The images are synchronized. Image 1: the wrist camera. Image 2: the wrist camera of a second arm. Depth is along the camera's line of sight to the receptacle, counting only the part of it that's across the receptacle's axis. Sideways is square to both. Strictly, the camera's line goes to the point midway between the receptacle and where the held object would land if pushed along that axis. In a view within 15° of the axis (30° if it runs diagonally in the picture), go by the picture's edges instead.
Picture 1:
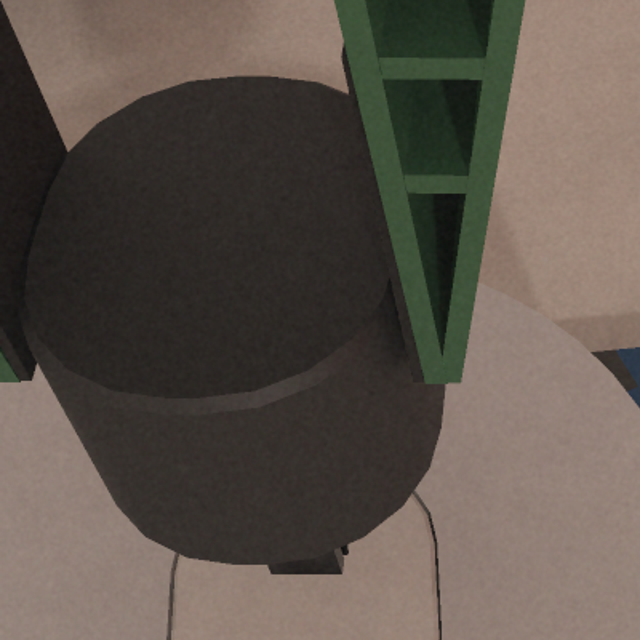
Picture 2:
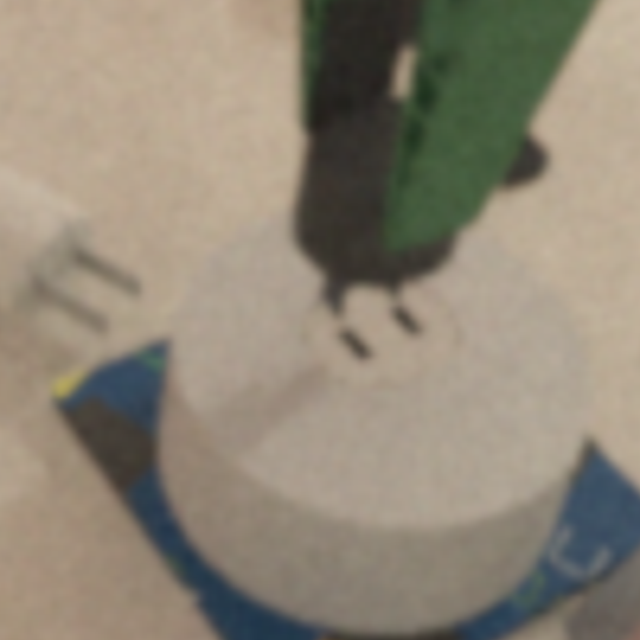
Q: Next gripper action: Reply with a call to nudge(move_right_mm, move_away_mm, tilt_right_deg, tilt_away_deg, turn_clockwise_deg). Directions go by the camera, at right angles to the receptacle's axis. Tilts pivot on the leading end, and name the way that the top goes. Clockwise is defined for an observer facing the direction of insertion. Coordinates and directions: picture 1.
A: nudge(-4.2, -3.9, 0, 0, -8)
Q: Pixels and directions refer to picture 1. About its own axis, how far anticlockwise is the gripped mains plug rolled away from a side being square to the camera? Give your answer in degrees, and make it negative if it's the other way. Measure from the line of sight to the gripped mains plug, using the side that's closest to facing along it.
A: -23.5
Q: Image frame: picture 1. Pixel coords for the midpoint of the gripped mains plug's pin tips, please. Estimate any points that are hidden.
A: (318,506)
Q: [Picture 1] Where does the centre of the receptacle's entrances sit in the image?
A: (304,602)
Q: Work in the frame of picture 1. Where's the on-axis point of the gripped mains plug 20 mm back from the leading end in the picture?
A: (275,384)
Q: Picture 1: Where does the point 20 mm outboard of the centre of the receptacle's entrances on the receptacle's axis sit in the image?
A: (261,495)
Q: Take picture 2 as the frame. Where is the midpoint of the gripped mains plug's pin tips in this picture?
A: (359,300)
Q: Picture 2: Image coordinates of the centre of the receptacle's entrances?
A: (381,332)
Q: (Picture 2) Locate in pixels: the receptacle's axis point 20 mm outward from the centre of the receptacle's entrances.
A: (398,259)
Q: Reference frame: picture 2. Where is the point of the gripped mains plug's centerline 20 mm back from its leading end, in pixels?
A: (375,225)
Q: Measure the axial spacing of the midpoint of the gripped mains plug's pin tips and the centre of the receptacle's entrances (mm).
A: 8.9
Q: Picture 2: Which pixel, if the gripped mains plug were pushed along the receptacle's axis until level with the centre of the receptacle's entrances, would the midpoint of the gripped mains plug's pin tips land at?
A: (352,332)
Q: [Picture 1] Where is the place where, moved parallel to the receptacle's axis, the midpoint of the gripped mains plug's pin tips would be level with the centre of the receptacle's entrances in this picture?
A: (334,552)
